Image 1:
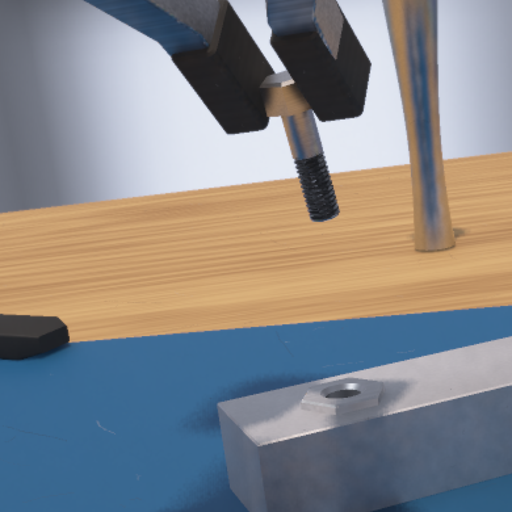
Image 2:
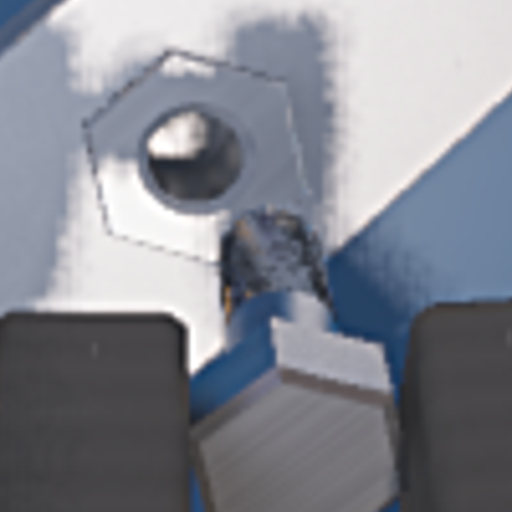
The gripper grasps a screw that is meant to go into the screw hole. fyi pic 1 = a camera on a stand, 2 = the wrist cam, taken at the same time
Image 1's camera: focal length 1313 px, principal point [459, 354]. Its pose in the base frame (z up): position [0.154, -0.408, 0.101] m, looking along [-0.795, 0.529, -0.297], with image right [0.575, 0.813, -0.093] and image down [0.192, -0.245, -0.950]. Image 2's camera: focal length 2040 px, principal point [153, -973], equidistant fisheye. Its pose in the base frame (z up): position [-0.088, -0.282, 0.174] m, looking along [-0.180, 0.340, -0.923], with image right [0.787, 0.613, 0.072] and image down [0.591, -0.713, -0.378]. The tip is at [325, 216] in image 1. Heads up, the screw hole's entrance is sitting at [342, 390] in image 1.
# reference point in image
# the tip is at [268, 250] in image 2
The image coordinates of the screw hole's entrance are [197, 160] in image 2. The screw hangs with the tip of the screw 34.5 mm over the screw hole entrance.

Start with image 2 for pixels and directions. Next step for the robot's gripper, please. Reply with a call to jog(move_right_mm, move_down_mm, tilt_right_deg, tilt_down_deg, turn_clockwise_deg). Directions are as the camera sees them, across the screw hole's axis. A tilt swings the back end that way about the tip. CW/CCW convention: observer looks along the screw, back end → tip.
jog(-0.8, 0.2, 4, -11, 0)
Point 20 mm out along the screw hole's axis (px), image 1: [330, 291]
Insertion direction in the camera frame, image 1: [0.09, 0.95, 0.30]
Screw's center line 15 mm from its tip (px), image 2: [284, 359]
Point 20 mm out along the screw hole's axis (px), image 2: [226, 210]
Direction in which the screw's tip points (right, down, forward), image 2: [0.00, 0.20, 0.98]
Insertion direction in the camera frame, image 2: [-0.07, 0.38, 0.92]
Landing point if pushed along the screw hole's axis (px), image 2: [208, 157]
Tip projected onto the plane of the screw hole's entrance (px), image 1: [347, 390]
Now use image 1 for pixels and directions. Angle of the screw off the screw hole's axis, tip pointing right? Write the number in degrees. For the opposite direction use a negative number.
8
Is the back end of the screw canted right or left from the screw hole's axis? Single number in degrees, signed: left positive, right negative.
8
